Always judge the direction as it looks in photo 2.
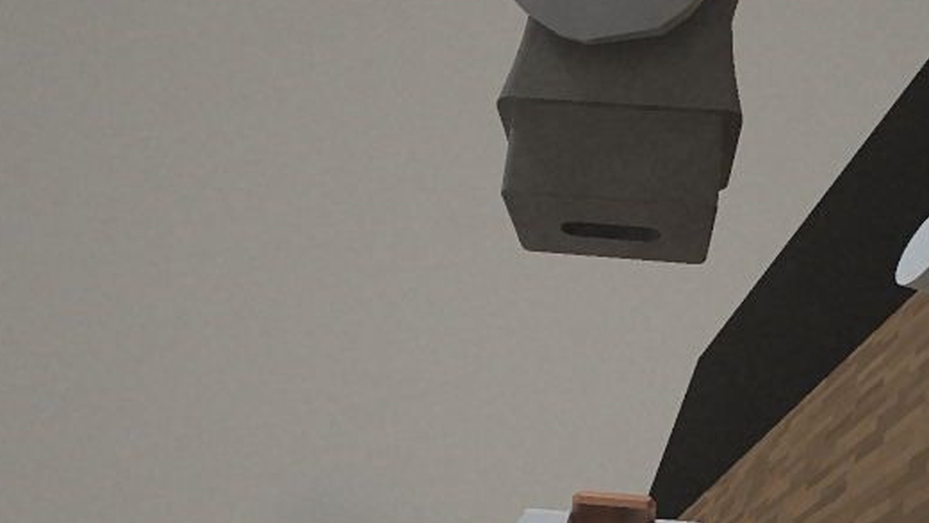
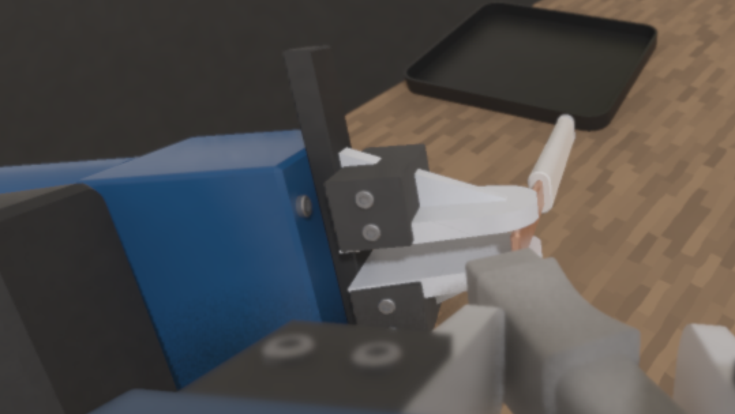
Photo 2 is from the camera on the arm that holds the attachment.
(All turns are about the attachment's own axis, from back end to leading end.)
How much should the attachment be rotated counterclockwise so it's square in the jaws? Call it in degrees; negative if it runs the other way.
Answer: -4
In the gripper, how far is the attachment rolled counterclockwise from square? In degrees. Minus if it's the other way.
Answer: 4
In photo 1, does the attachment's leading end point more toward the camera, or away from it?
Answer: toward
